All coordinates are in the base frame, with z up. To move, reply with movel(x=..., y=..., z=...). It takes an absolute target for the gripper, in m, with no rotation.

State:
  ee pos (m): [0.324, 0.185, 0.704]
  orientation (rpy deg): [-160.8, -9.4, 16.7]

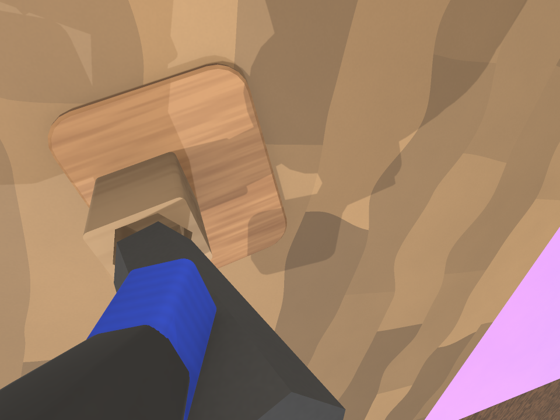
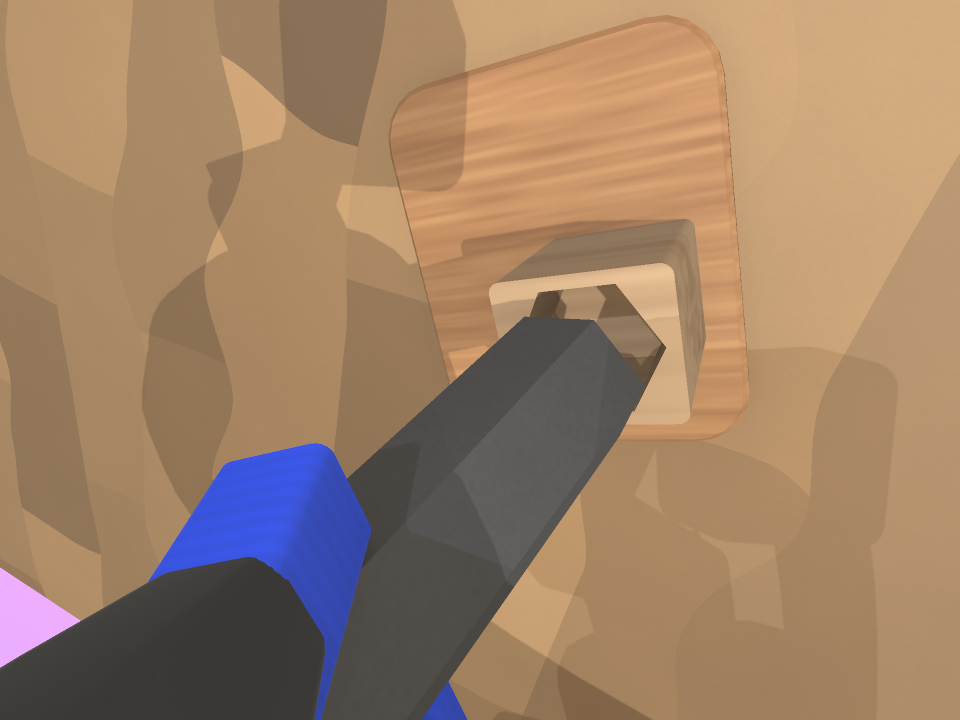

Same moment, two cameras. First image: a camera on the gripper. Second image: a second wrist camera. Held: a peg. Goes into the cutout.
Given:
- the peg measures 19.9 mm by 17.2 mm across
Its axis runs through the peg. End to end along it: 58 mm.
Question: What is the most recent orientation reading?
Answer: [-160.8, -9.4, 16.7]
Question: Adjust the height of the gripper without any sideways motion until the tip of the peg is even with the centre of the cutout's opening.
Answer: movel(x=0.324, y=0.185, z=0.698)
